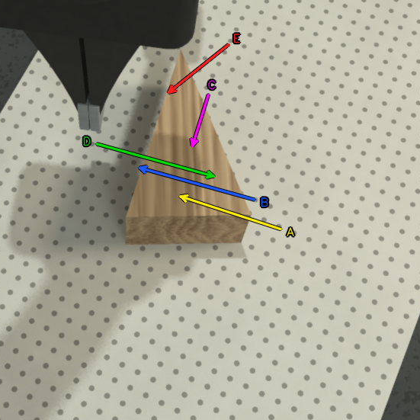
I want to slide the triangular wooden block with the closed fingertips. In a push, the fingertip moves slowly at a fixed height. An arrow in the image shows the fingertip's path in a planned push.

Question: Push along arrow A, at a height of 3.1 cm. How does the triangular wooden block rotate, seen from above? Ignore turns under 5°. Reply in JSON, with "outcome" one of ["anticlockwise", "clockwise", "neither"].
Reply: {"outcome": "clockwise"}

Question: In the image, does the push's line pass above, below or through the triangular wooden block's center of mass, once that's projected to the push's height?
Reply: Below it

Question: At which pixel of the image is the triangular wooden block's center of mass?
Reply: [183, 173]

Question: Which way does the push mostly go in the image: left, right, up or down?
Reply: left

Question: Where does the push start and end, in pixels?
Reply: From [280, 229] to [180, 196]
